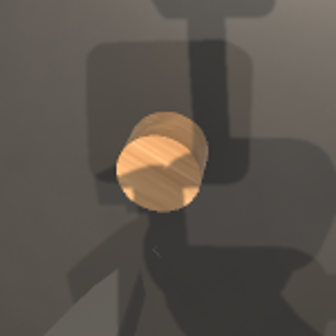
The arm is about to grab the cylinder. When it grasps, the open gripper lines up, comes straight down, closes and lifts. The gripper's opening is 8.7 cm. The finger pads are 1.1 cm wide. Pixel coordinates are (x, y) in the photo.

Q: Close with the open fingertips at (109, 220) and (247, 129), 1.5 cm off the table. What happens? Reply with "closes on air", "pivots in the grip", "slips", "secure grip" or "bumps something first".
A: secure grip
